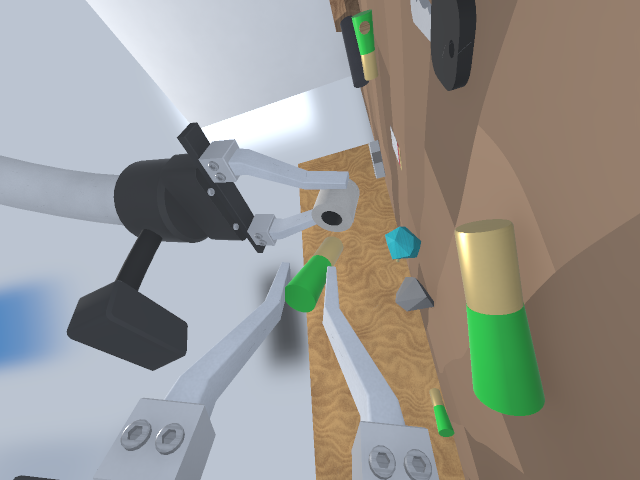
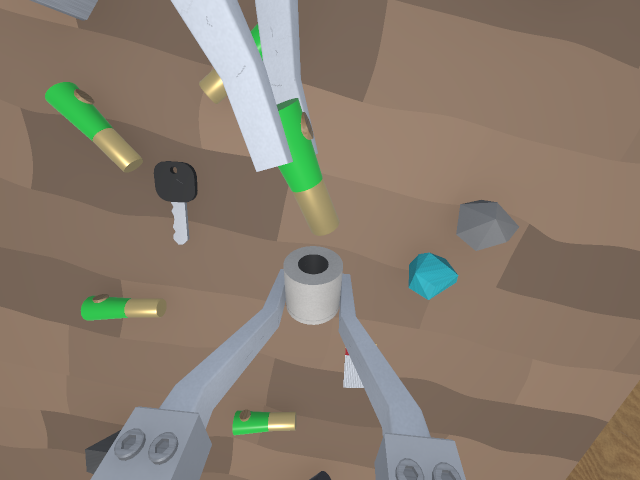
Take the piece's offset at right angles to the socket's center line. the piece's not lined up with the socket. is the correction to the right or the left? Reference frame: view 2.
to the left
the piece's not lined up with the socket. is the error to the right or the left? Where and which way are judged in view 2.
to the right
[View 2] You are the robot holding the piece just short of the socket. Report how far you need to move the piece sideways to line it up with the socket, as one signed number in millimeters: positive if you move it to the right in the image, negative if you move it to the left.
-4.4 mm
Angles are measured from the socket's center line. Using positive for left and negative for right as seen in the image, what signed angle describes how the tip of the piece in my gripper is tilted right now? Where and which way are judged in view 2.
-21.8°
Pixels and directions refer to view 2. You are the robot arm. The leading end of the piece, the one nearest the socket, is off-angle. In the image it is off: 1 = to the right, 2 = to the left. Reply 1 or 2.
1
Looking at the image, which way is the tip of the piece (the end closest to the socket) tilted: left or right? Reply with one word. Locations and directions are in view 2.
right
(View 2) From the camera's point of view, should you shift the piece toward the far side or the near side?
The near side
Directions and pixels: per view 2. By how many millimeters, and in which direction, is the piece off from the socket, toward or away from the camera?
3.9 mm away from the camera
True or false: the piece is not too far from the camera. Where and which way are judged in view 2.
False
